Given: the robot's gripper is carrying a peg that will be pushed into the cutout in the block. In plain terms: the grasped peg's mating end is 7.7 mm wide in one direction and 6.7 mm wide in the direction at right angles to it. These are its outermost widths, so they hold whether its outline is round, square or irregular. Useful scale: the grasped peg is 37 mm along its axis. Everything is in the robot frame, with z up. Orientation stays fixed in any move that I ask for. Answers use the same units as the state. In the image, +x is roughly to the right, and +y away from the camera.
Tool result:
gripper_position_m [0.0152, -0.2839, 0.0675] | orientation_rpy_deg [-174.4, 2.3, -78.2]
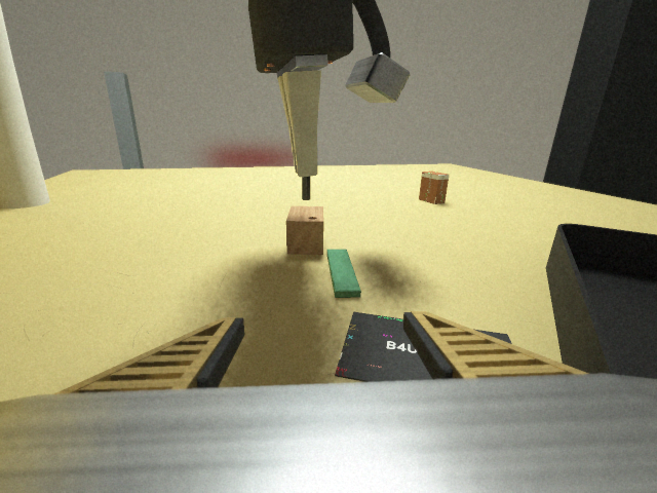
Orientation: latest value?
[-174.4, 2.3, -78.2]
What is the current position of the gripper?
[0.0152, -0.2839, 0.0675]
